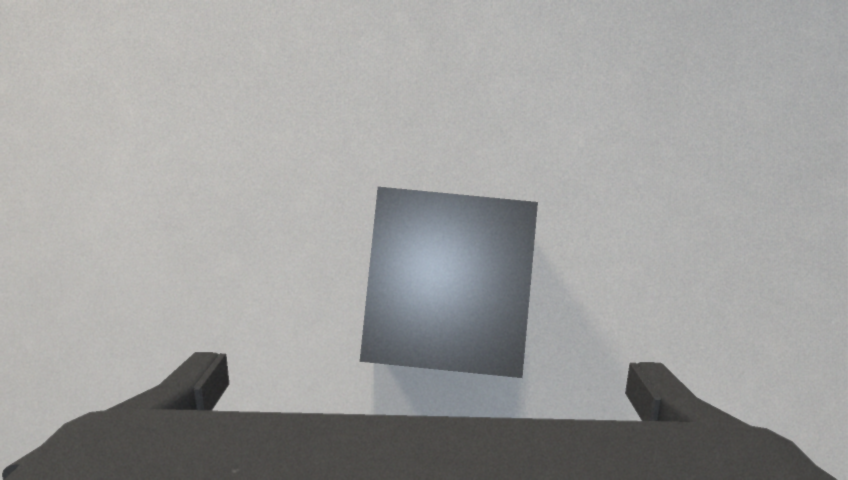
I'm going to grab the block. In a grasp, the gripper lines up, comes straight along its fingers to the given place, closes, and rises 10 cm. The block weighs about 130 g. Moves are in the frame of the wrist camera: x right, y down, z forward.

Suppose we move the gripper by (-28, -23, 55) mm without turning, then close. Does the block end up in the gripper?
No

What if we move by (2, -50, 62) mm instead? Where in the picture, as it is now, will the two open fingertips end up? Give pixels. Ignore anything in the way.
(293, 199) and (568, 204)

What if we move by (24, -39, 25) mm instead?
(334, 224) and (671, 231)

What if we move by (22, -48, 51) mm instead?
(342, 200) and (634, 205)

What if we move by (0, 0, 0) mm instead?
(228, 368) and (627, 378)

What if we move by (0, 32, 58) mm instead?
(286, 415) and (566, 422)

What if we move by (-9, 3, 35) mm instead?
(240, 350) and (558, 357)

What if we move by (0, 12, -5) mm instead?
(221, 422) and (634, 432)
